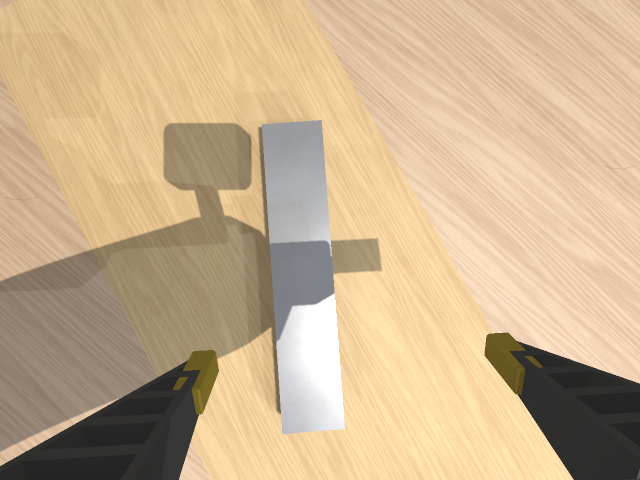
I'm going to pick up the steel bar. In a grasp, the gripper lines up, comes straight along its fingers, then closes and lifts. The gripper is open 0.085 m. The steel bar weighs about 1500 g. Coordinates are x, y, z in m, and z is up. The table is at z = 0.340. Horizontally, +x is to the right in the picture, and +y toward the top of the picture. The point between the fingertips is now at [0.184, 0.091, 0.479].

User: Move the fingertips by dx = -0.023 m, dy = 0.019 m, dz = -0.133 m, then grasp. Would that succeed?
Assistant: Yes.

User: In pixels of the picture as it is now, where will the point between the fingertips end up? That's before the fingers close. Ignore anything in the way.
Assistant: [299, 273]
